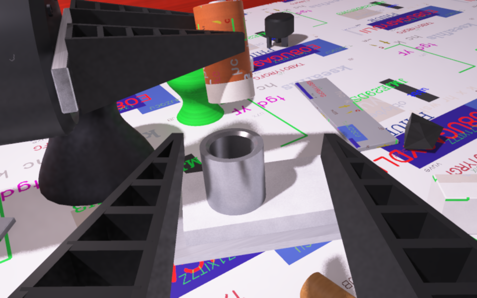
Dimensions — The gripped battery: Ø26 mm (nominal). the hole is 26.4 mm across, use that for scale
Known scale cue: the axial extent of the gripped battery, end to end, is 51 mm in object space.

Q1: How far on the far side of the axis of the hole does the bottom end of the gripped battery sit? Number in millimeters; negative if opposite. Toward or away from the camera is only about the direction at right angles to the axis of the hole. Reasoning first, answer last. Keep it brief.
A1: Tip at (232, 99), hole at (231, 144)
Gap along the axis ≈ 27.2 mm
Pushed straight in, it lands at (235, 140)
Its miss has a component of 2.7 px farther from the camera
Scale that way ≈ 0.9 px/mm
Offset = 2.7 / 0.9 = 3.0 mm
=> 3.0
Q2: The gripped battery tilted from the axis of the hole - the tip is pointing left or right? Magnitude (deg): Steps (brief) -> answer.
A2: Tip at (232, 99)
50 mm back along its center line: (217, 4)
If it were straight, that would be at (223, 5)
The difference has a component of 6.0 px left
At about 1.99 px/mm, that's 6.0 / 1.99 = 3.0 mm
Its upper end leans asin(3.0 / 50) = 3° that way, so its tip points right
=> right, 3°
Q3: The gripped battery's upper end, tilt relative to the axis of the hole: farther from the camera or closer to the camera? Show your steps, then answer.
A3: If it were straight, the gripped battery would be seen about 64° from end-on
It's seen about 82° from end-on
Its upper end leans 82 - 64 = 18° farther from the camera, so its tip points closer to the camera
=> farther
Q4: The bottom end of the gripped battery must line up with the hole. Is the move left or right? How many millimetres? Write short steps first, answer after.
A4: Tip at (232, 99), hole at (231, 144)
Gap along the axis ≈ 27.2 mm
Pushed straight in, it lands at (235, 140)
Its miss has a component of 4.5 px right
Scale that way ≈ 1.71 px/mm
Offset = 4.5 / 1.71 = 2.6 mm
=> left, 2.6 mm
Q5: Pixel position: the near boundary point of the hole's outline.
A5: (232, 156)
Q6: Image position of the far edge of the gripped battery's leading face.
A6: (232, 95)
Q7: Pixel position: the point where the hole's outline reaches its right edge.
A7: (254, 142)
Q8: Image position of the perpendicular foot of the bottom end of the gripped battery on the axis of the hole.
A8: (227, 101)
